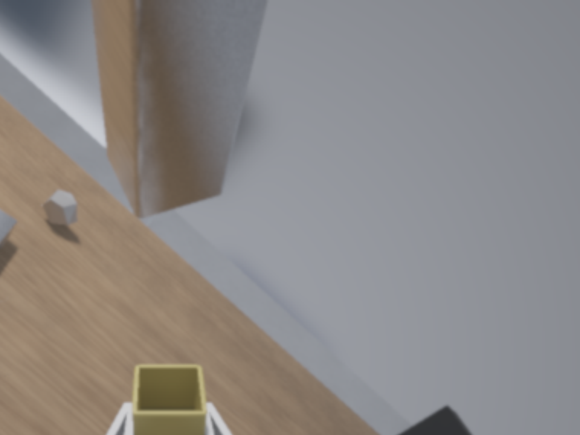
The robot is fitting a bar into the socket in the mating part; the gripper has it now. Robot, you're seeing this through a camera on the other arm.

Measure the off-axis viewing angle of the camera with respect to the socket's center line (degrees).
45.4
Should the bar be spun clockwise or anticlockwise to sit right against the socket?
clockwise
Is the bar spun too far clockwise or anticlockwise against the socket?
anticlockwise
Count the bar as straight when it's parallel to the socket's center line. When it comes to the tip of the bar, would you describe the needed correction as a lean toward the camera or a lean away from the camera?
Toward
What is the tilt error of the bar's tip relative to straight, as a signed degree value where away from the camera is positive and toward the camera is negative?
+27.8°
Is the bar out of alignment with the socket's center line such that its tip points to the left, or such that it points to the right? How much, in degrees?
2.4 degrees left
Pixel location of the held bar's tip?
[163, 172]
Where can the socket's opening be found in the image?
[168, 387]
